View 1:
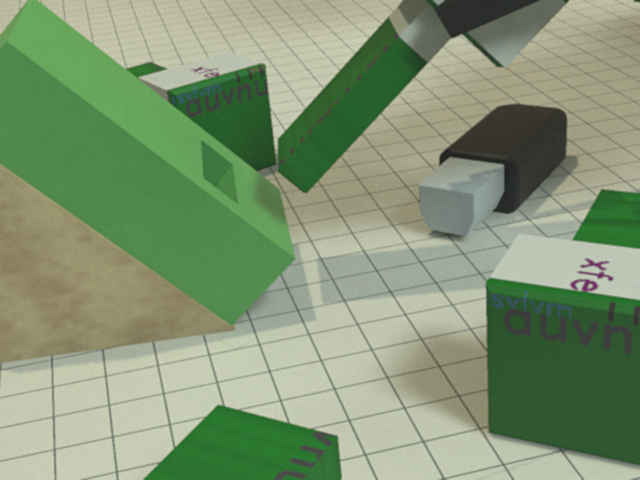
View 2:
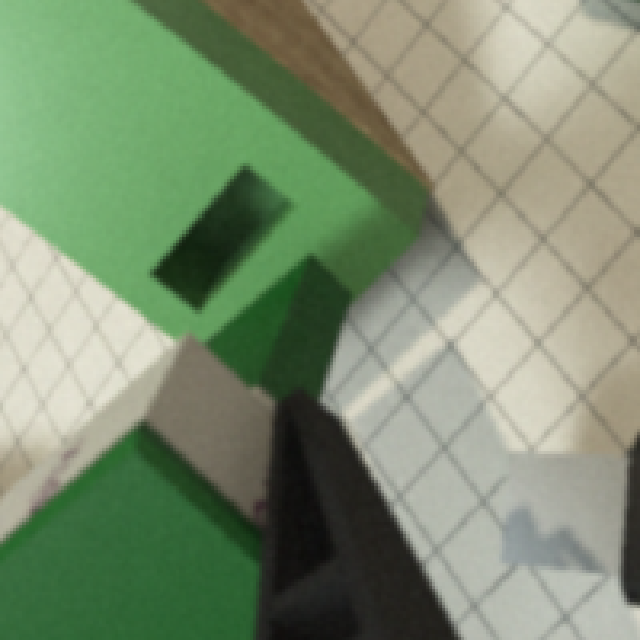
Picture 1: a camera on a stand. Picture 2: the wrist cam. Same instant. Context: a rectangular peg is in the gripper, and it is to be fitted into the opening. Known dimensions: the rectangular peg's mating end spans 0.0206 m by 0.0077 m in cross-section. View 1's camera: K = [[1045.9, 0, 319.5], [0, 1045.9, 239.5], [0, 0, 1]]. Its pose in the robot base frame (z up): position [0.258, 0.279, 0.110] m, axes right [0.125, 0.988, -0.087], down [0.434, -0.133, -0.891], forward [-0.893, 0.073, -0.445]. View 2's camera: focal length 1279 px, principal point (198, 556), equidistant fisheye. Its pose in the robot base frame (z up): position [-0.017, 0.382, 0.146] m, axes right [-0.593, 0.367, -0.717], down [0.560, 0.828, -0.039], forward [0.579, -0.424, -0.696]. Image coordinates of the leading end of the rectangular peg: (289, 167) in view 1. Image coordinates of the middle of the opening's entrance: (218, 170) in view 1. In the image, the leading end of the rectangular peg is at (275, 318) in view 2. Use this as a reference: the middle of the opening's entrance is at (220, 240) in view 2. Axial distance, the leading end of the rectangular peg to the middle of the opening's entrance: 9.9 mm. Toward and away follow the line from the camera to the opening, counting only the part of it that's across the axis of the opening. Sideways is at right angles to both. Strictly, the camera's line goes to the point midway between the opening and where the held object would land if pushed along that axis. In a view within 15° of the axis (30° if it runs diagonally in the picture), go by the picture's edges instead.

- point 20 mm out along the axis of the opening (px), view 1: (282, 100)
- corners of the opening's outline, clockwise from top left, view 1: (200, 139), (232, 164), (238, 204), (203, 178)
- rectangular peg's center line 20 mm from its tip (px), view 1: (354, 96)
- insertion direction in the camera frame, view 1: [-0.67, 0.70, 0.25]
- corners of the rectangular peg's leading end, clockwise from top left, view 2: (206, 344), (311, 256), (347, 292), (242, 378)
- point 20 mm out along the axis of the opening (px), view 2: (188, 301)
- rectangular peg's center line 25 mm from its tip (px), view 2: (236, 414)
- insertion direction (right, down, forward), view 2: [0.22, -0.58, 0.78]
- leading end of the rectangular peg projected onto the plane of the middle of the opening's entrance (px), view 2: (287, 288)
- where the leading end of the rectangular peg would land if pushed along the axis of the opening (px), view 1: (259, 200)
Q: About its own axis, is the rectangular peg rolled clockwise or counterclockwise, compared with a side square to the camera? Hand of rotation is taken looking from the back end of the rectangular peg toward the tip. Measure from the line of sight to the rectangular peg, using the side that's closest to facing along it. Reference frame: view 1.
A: counterclockwise
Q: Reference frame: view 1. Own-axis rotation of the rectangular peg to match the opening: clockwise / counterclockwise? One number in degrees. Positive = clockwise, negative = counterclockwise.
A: -6
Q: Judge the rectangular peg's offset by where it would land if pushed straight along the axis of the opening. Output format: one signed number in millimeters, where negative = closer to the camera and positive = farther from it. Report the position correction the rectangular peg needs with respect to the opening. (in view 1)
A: -4.1
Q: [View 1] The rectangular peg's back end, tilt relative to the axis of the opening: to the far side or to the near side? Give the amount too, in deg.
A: 1 degree to the near side
